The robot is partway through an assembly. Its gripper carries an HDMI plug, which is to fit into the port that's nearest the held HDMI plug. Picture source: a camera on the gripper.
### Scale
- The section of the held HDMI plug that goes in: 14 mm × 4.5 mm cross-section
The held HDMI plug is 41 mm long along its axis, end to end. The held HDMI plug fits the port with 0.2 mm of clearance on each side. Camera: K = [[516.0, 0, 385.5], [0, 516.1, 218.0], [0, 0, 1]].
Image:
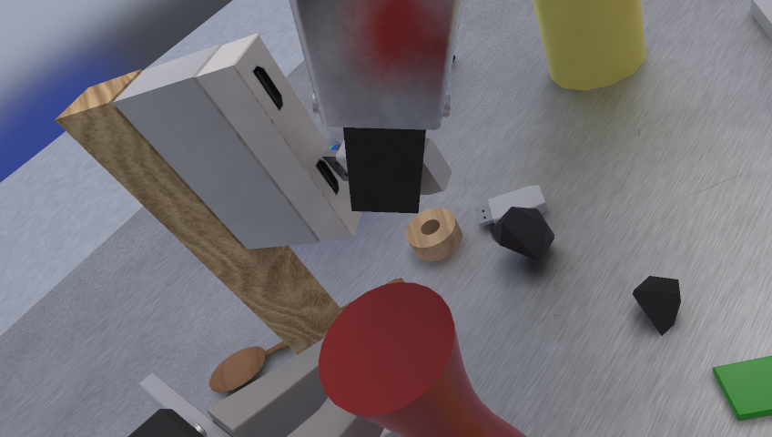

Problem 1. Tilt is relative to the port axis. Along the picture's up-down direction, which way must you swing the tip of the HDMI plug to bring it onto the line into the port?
Downward
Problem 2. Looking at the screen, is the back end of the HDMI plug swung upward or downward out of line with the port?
downward
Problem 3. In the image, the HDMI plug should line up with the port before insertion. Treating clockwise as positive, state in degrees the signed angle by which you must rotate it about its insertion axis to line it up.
+9°
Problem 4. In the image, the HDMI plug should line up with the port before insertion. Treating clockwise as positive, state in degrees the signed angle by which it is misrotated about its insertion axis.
-9°
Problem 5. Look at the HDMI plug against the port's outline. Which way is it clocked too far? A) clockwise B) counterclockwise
B
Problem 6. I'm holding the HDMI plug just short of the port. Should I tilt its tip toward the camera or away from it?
Toward the camera.
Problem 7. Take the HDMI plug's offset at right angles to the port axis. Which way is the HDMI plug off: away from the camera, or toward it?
away
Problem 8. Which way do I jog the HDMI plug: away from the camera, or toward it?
toward
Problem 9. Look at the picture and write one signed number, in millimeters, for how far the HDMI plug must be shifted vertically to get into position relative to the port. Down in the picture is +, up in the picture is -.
+3.8 mm
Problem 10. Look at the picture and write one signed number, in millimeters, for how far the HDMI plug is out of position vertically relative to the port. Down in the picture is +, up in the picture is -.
-3.8 mm
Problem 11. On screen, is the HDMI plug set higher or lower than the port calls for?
higher
